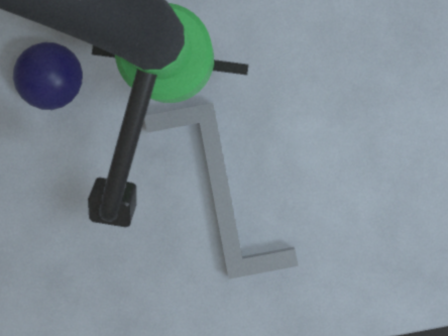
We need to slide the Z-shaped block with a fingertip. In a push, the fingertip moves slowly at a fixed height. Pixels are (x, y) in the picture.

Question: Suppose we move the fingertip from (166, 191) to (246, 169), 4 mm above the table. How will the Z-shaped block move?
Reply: It slides, and turns clockwise by about 25° (seen from above).
